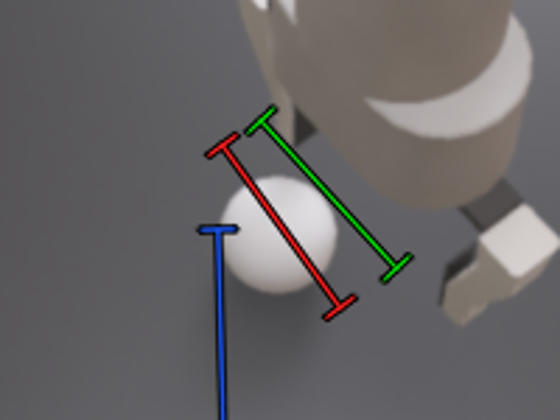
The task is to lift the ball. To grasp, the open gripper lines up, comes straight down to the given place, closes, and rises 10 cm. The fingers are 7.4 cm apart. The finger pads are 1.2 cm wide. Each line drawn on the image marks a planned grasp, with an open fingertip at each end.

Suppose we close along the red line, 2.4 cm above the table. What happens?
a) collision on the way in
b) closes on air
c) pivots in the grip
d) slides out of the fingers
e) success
e
